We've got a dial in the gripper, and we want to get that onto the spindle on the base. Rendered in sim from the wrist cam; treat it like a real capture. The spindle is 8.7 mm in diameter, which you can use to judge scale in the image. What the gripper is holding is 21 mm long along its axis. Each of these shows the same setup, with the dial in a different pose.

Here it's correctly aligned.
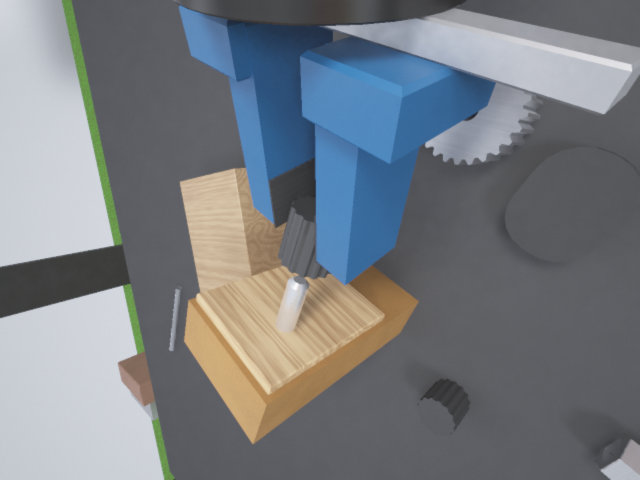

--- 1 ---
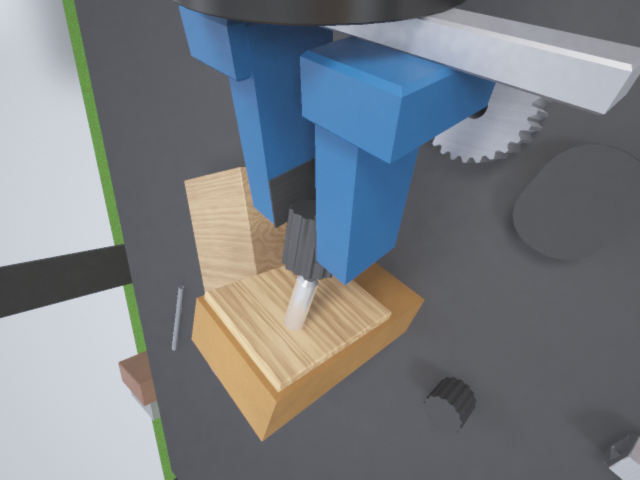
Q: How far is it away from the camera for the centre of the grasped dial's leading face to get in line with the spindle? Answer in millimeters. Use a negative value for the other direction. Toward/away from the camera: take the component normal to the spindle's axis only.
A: +3
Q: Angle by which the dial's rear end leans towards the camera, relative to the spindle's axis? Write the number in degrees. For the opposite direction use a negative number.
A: -4.7
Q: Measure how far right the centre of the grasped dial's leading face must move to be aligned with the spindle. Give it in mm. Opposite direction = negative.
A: +1
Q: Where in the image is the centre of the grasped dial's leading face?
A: (310, 263)
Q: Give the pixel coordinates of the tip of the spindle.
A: (308, 277)
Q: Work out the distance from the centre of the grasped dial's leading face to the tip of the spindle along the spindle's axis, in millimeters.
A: 8 mm

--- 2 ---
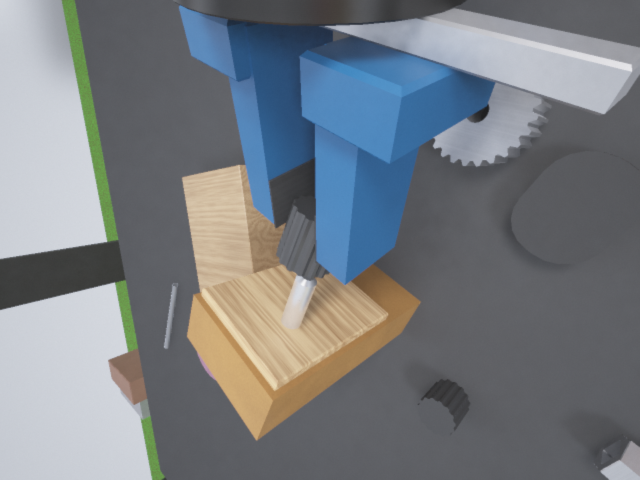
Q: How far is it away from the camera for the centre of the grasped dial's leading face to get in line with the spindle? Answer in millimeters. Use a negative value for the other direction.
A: +1
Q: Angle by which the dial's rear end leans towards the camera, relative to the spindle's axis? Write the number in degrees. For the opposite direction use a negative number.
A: -0.6
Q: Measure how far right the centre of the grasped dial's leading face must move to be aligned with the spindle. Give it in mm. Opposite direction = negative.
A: +4
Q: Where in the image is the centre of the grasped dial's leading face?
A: (304, 259)
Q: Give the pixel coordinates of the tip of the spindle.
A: (307, 276)
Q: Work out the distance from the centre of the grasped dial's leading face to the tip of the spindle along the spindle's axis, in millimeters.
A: 8 mm

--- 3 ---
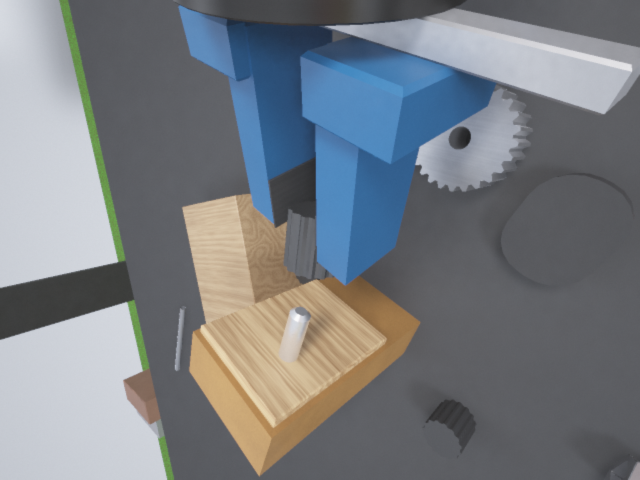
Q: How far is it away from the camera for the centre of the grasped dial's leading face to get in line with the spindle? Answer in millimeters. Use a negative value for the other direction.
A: -1
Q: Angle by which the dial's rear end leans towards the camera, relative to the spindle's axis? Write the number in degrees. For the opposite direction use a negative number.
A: -6.5
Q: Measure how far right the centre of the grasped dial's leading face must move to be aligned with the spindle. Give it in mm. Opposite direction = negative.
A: +1
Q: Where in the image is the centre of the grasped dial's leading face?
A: (312, 264)
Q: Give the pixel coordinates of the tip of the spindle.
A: (301, 311)
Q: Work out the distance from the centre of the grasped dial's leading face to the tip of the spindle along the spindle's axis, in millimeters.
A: 22 mm

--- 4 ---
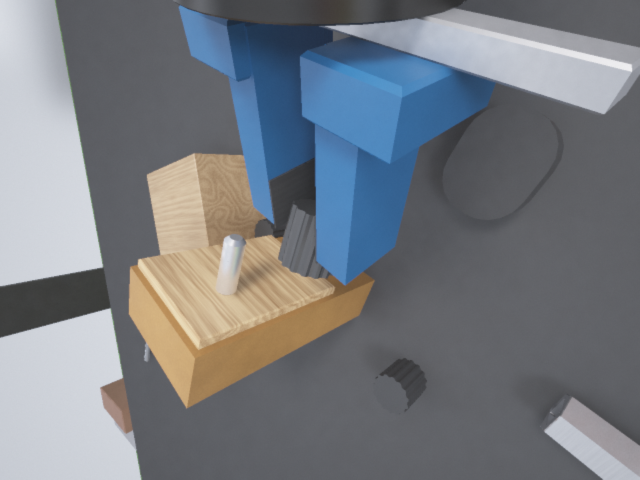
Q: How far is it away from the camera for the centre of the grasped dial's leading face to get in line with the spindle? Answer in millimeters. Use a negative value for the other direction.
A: +12
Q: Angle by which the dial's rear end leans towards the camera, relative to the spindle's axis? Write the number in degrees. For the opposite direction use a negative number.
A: -5.1
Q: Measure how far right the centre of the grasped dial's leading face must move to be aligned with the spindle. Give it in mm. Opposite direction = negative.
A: -28
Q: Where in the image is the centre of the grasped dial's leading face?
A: (306, 263)
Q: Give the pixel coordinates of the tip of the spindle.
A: (236, 237)
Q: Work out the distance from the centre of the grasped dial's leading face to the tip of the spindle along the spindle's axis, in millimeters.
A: 3 mm

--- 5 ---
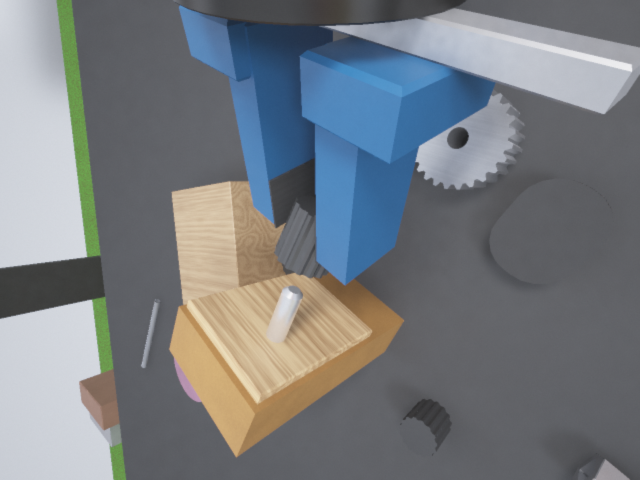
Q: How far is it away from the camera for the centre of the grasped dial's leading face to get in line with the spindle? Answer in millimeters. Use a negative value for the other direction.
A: +2
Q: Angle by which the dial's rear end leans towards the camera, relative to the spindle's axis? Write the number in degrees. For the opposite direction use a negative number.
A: -1.0
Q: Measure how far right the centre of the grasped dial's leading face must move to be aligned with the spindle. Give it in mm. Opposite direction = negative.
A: +2
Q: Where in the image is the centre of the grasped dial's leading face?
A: (301, 259)
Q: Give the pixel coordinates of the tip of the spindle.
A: (294, 289)
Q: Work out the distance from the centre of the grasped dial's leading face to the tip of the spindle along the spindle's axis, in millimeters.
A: 15 mm
